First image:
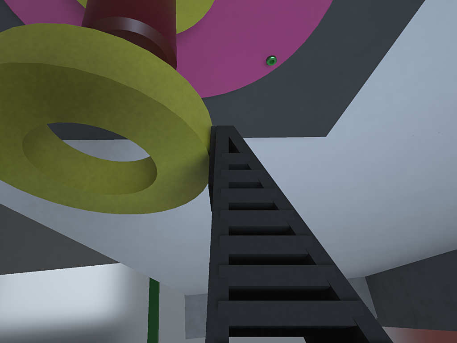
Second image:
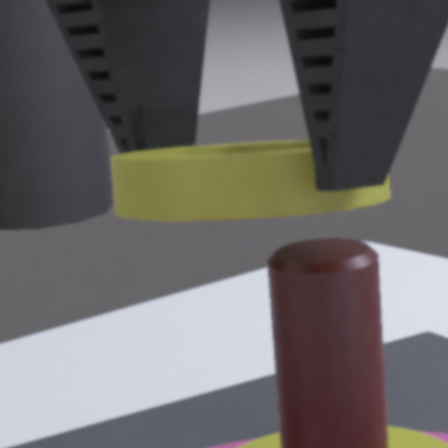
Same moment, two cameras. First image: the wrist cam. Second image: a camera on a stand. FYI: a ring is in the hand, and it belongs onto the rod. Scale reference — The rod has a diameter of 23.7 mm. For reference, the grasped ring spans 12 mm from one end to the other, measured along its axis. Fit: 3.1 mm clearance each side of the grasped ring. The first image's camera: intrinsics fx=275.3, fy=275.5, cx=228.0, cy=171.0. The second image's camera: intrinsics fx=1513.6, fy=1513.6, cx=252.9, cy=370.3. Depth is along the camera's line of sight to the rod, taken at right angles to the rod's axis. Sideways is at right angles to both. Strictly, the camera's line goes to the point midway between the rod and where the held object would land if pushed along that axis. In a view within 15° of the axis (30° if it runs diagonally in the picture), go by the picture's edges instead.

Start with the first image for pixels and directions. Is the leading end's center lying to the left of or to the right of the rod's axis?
left
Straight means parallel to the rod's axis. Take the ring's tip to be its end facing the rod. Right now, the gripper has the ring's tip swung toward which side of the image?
Right
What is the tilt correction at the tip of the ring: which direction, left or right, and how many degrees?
Left, 7°
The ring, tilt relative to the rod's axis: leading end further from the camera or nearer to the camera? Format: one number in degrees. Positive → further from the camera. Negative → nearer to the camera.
3
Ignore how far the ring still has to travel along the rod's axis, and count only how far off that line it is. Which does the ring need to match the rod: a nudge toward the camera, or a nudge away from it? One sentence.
It needs a nudge toward the camera.
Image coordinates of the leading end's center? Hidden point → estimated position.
(106, 129)
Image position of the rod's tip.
(129, 66)
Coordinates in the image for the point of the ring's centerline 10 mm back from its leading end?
(96, 159)
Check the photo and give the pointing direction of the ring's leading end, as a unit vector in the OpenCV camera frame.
[0.00, -0.83, 0.55]
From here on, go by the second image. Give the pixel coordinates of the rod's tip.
(322, 250)
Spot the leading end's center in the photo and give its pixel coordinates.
(252, 205)
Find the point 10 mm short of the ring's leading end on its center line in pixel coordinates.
(249, 157)
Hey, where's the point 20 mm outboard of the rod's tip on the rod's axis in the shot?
(316, 155)
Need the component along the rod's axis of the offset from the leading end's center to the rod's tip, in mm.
10.5 mm
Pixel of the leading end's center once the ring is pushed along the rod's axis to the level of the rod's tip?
(256, 255)
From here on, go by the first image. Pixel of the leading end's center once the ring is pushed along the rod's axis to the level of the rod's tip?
(110, 99)
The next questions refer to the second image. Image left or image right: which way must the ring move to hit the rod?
Image right
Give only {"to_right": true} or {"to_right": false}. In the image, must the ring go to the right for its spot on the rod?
{"to_right": true}
